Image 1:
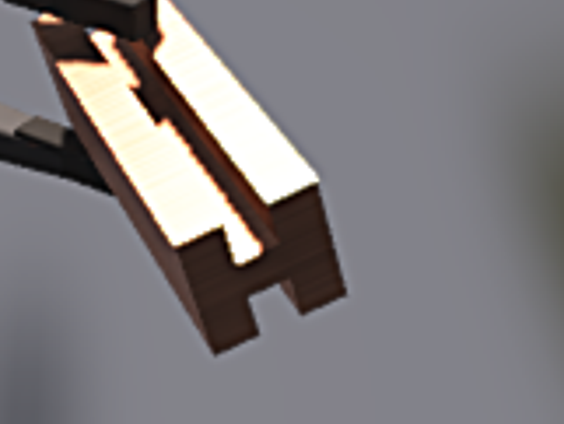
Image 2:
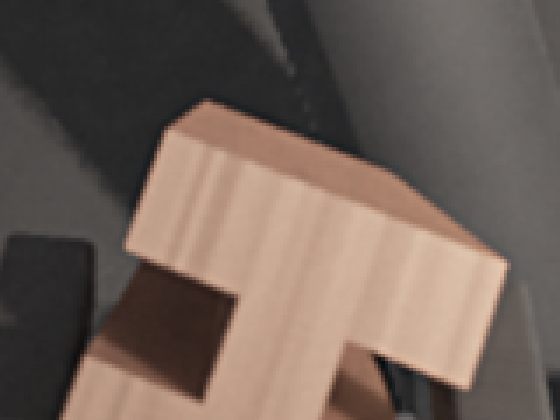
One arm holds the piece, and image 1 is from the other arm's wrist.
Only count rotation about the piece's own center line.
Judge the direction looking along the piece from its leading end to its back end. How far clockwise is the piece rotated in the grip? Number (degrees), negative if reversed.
-16
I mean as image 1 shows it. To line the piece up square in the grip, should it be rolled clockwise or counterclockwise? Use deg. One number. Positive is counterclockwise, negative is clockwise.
-16
